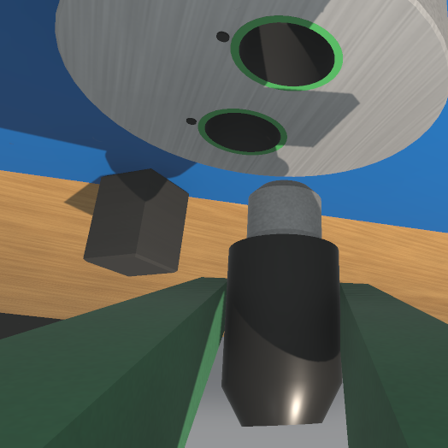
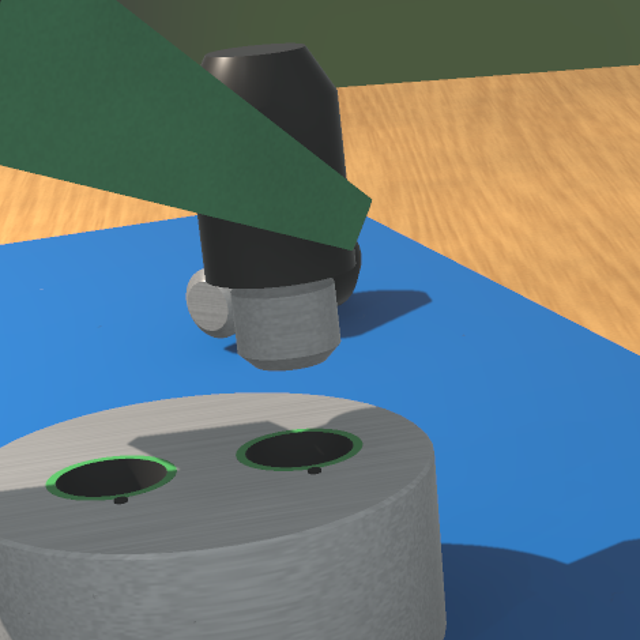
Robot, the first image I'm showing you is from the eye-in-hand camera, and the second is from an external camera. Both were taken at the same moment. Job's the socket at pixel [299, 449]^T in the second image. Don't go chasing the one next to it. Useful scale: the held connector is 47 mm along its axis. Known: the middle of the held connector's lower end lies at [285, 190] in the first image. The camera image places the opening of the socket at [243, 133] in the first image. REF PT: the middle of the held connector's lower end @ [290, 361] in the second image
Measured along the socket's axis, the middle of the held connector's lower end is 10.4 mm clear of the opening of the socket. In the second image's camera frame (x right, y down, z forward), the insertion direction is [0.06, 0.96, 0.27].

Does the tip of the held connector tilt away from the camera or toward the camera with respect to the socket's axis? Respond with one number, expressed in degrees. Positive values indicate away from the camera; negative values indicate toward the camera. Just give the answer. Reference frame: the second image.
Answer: -3

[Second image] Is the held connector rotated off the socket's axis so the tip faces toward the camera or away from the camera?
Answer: Toward

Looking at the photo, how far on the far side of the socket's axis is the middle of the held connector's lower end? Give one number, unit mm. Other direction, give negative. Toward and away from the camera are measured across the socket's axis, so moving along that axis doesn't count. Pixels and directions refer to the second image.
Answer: 11

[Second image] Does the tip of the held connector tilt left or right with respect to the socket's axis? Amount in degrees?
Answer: Right, 1°

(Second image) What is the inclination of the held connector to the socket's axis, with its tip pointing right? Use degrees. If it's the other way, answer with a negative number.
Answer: 1
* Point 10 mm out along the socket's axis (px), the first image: [238, 175]
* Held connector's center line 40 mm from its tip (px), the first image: [282, 383]
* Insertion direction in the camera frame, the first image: [0.01, -0.93, 0.37]
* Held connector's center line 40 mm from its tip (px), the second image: [261, 99]
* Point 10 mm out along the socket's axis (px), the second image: [293, 384]
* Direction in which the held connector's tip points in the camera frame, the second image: [0.09, 0.97, 0.23]
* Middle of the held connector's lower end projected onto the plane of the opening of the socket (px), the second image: [296, 426]
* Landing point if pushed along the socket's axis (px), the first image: [288, 149]
